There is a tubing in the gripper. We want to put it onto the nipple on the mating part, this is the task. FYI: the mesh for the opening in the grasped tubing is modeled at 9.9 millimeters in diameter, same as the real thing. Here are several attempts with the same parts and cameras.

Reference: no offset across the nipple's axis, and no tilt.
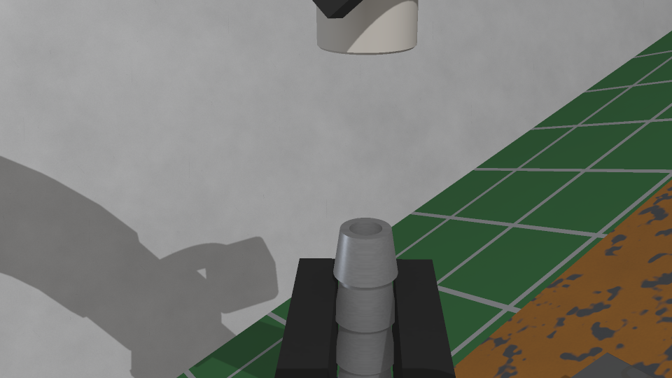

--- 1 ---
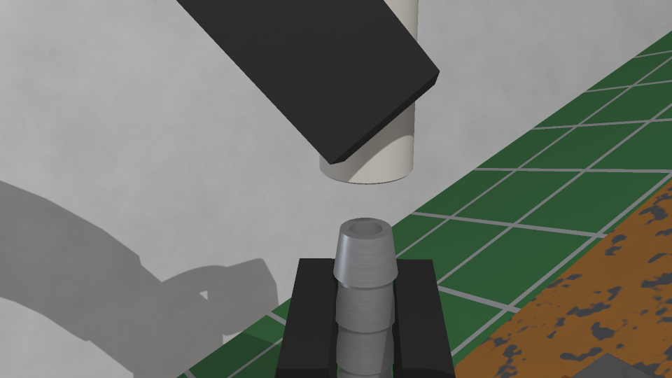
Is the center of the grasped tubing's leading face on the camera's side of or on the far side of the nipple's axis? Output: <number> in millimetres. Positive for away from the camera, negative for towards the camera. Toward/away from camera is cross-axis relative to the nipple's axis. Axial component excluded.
0.0
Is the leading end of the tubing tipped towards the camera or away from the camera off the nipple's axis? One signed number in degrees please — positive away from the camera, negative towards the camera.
0
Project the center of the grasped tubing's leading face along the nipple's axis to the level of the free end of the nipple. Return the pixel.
(365, 228)
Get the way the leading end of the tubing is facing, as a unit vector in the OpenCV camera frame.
[0.01, 0.93, 0.37]

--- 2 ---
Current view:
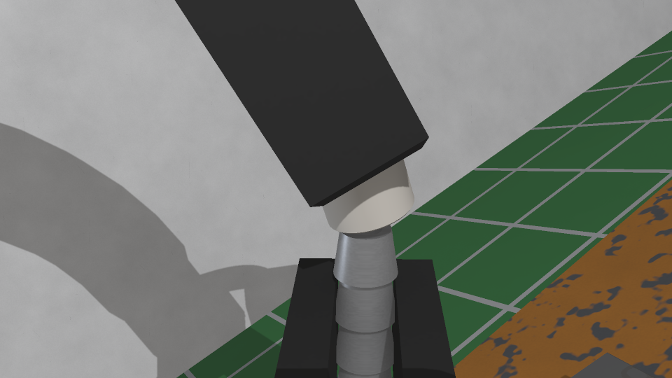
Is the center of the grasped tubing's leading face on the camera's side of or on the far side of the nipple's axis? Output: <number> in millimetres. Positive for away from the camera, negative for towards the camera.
1.4
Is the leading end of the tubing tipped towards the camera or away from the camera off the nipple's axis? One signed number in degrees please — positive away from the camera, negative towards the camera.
4
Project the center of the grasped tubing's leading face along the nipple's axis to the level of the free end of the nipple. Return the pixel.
(371, 224)
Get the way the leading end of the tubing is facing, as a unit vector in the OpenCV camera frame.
[0.29, 0.87, 0.40]

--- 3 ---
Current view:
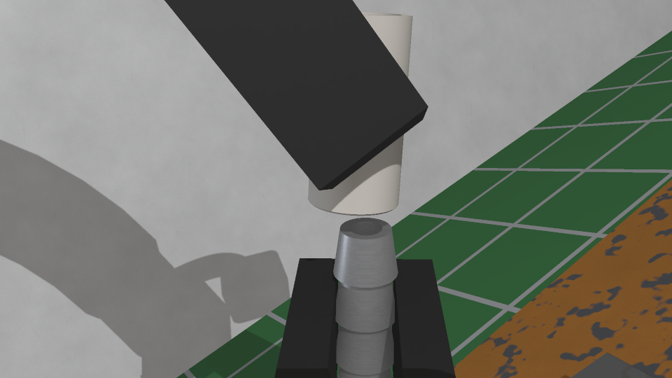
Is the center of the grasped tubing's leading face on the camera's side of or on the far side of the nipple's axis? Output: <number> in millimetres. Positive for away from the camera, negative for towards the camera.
0.9
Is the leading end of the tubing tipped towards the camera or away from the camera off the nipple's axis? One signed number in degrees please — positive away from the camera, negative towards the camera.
-6
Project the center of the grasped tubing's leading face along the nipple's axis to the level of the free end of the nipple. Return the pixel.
(353, 225)
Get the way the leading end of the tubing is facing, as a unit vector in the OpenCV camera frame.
[-0.05, 0.96, 0.28]

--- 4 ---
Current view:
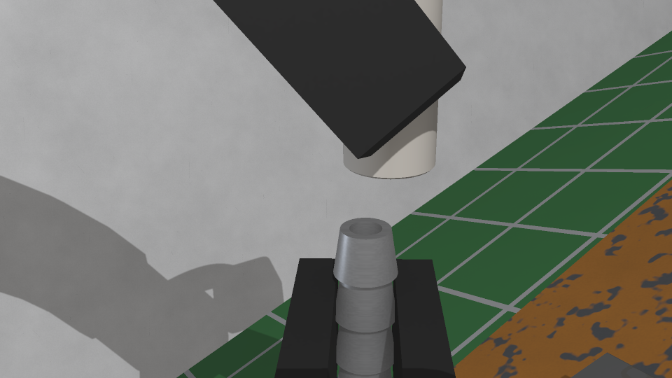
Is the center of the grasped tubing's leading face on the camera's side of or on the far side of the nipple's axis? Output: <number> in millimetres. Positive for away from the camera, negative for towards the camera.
1.8
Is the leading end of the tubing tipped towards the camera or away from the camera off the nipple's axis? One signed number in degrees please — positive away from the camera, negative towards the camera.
0
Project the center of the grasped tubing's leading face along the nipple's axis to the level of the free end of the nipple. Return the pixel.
(388, 223)
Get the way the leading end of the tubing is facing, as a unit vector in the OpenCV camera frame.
[0.01, 0.93, 0.37]

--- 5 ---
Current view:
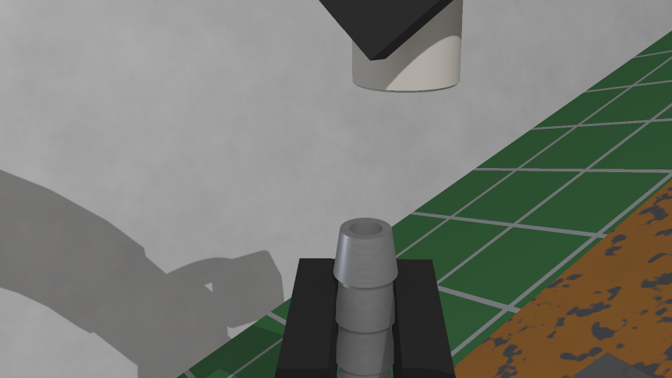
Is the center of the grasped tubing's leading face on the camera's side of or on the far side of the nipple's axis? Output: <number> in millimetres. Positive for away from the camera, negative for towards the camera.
-7.1
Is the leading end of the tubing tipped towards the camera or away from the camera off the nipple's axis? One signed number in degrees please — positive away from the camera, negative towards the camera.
-2
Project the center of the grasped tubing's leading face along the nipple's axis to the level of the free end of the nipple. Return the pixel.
(401, 251)
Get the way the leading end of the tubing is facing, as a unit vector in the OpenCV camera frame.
[0.02, 0.94, 0.33]

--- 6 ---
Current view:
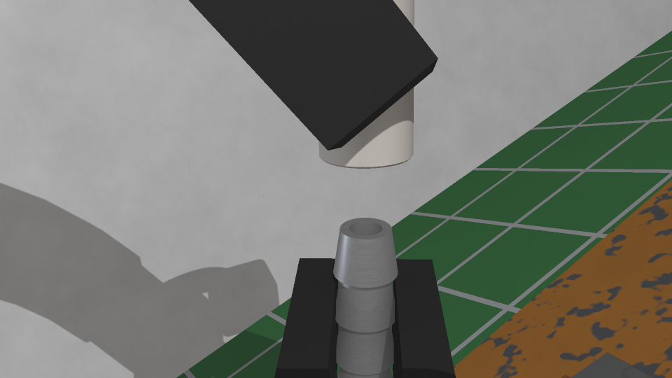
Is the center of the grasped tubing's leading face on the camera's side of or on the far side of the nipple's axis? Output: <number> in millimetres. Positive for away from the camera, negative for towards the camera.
0.0
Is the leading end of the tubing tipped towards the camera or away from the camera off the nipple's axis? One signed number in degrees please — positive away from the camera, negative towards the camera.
-4
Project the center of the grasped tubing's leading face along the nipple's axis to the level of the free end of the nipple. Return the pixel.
(365, 228)
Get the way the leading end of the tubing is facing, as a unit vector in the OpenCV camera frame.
[0.03, 0.95, 0.31]

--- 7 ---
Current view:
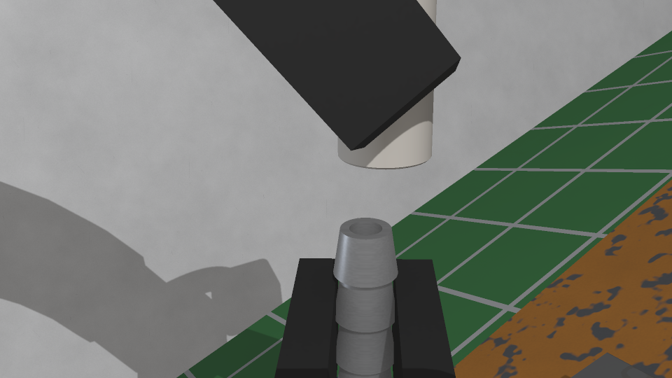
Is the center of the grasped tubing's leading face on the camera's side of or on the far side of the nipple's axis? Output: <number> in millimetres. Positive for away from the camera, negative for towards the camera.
0.6
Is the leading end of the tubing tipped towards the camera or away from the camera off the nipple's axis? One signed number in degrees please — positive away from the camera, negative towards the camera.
-3
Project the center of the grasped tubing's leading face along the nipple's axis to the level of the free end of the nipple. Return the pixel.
(383, 226)
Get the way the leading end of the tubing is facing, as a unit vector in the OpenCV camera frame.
[0.01, 0.94, 0.33]
